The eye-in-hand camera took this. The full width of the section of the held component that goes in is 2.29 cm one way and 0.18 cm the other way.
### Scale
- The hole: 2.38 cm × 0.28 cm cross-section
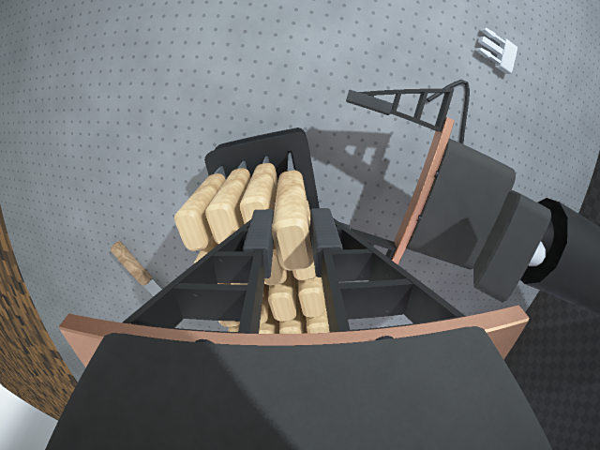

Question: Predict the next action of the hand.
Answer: It's lined up and straight, so push it straight in.

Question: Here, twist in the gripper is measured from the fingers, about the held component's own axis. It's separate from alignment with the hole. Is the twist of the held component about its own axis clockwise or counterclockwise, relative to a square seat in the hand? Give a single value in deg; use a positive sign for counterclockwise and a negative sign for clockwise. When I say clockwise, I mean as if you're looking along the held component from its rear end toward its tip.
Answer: 10
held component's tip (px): (292,167)
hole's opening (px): (292,166)
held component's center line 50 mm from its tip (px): (292,190)
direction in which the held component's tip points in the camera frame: [0.00, -0.44, 0.90]

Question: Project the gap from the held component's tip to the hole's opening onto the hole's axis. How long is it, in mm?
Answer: Hard to tell from nearly end-on: probably 0 to 9 mm. A side view would help.
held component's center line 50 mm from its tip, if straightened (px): (293,189)
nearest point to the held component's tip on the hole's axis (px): (292,166)
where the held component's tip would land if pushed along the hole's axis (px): (292,167)
